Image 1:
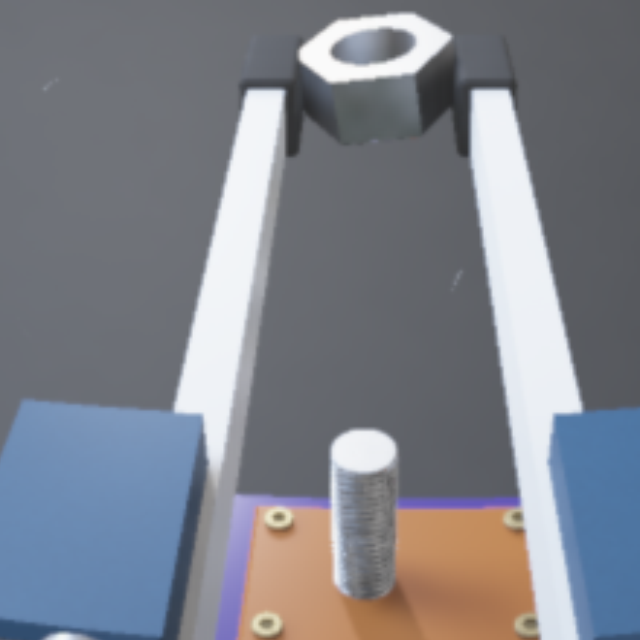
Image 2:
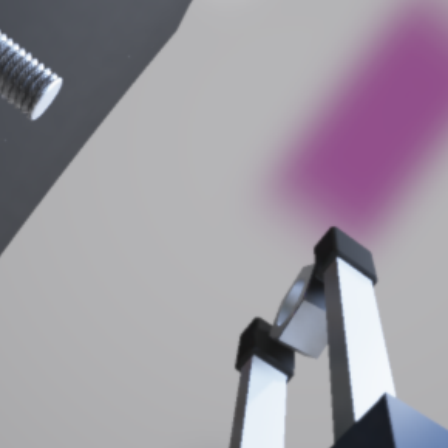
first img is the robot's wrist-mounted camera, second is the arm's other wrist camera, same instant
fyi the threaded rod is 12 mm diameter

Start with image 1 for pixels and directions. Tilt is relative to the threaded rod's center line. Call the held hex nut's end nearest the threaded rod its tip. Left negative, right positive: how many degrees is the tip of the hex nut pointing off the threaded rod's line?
8°

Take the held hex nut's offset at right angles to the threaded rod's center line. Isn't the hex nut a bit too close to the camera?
Yes

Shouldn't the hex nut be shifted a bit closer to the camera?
No
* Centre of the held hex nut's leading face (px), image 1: [382, 109]
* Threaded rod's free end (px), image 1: [364, 450]
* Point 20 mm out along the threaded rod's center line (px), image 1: [363, 367]
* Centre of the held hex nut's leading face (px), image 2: [291, 300]
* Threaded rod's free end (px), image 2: [47, 100]
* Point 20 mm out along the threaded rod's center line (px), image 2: [116, 152]
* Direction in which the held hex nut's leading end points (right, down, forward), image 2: [-0.87, -0.49, -0.10]
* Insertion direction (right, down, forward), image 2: [-0.79, -0.59, -0.14]
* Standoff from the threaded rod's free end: 71.7 mm
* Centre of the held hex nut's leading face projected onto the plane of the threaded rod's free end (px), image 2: [34, 113]
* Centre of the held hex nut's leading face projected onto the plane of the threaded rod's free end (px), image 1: [381, 463]

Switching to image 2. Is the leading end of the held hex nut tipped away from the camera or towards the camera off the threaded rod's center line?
Away

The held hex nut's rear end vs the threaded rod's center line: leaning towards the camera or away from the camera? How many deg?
4 degrees towards
